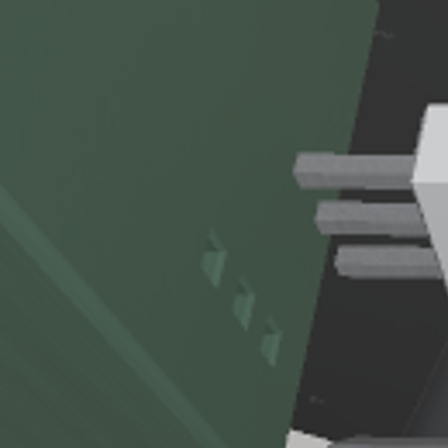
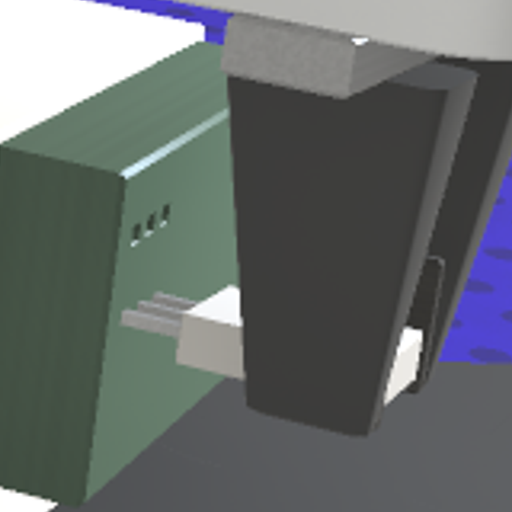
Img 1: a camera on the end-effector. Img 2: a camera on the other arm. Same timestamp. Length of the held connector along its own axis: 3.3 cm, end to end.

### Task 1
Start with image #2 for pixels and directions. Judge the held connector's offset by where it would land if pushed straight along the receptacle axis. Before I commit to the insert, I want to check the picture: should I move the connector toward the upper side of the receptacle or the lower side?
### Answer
Move it toward the upper side in the picture.
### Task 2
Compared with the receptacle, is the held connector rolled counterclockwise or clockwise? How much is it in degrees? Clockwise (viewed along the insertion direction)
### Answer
Clockwise, 3.7°
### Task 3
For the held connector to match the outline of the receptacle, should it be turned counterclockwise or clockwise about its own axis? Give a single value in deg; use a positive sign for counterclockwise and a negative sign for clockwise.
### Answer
3.7
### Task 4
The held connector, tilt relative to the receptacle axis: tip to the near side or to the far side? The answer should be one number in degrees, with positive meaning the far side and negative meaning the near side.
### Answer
1.0
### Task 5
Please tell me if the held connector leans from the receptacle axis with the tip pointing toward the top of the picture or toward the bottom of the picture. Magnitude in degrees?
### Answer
Down, 0.1°
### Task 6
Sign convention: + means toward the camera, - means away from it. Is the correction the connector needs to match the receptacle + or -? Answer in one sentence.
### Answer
The correction is -.
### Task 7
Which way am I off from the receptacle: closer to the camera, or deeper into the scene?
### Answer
Closer to the camera.
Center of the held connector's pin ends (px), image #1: x=320, y=217
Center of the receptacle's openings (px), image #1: x=244, y=301
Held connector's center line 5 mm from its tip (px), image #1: x=395, y=219
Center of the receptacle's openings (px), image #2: x=150, y=224
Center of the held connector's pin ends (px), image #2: x=139, y=307
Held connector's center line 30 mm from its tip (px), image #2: x=377, y=365
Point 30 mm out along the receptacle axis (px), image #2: x=388, y=280
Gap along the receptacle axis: 1.5 mm
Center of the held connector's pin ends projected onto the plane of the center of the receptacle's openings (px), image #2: x=127, y=305
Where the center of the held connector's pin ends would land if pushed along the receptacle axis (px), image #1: x=297, y=217
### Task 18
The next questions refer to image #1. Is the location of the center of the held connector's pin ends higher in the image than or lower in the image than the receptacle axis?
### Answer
Higher
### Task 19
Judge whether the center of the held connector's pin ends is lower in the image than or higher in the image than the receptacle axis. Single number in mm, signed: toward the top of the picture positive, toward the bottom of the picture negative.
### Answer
5.3
